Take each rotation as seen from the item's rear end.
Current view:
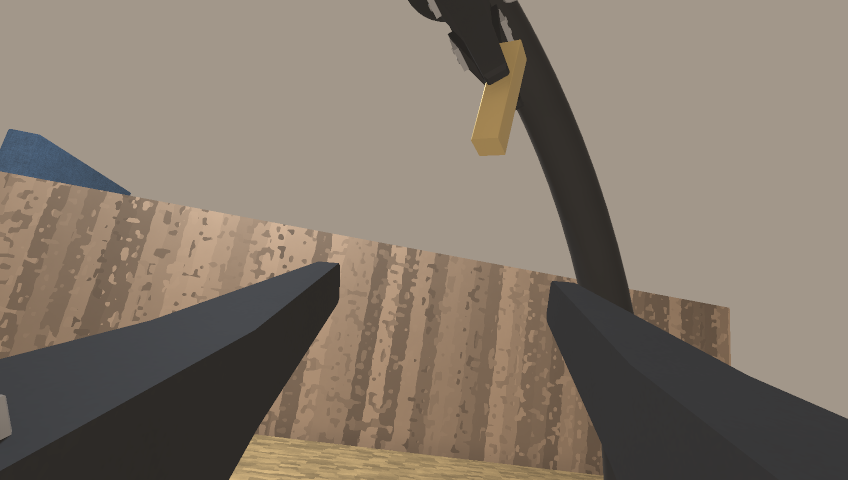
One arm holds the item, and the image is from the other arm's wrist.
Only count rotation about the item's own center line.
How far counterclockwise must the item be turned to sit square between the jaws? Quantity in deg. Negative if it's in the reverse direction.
-6.1
